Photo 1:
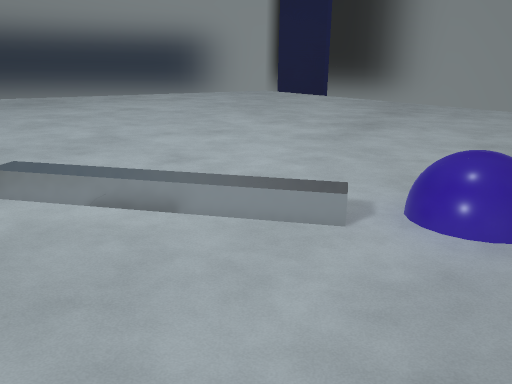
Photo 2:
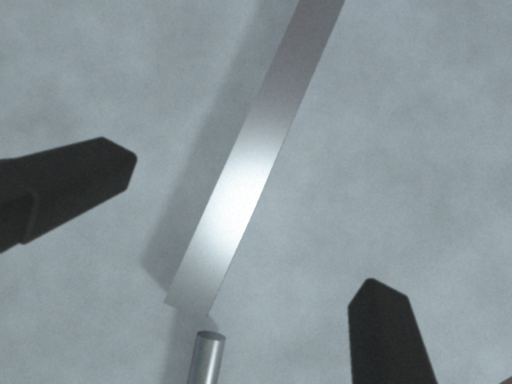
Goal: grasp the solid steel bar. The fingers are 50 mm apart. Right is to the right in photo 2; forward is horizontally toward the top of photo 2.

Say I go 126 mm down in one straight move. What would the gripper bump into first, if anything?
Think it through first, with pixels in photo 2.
Path of the gripper's tip: (243, 232) to (250, 230)
Height above the table: 154 mm to 28 mm
Nothing is in the way.
Answer: Nothing
